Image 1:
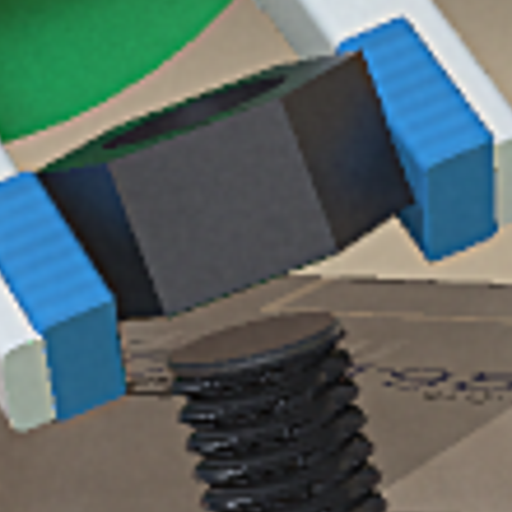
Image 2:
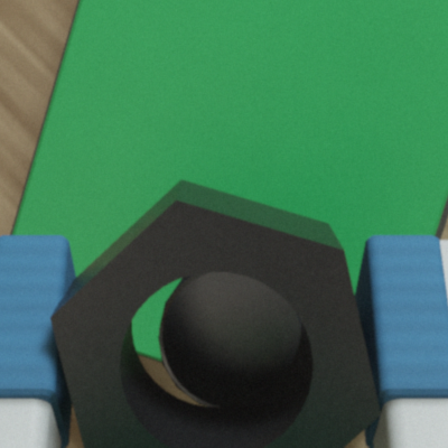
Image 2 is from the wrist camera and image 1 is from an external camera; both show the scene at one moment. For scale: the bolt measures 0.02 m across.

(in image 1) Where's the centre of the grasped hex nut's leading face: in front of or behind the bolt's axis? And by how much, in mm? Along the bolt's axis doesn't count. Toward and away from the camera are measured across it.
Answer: 3.0 mm in front

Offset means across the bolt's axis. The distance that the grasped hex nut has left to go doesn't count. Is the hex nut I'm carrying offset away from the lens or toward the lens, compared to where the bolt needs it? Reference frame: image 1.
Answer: It's offset toward the lens.
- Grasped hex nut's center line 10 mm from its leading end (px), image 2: x=216, y=348

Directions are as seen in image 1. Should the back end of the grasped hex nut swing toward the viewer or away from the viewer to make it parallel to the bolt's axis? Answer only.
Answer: Toward

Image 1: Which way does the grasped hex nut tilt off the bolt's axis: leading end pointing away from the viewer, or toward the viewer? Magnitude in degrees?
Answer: 2° toward
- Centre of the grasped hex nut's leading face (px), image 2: x=216, y=325
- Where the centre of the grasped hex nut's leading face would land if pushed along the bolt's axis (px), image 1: x=271, y=338
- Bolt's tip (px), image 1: x=252, y=337
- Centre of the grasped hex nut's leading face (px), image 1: x=252, y=264
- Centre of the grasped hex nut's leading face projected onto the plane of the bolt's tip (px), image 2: x=223, y=312

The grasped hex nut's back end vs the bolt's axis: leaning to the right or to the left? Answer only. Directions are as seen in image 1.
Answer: Left

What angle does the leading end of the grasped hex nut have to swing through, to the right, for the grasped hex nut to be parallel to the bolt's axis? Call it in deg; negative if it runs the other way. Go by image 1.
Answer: -7
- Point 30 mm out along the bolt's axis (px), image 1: x=182, y=62
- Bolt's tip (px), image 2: x=231, y=339
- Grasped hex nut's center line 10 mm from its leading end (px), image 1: x=218, y=174

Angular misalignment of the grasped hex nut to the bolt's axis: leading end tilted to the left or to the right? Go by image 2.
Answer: Left

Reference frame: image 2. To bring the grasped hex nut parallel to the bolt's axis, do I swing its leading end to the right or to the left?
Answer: Right
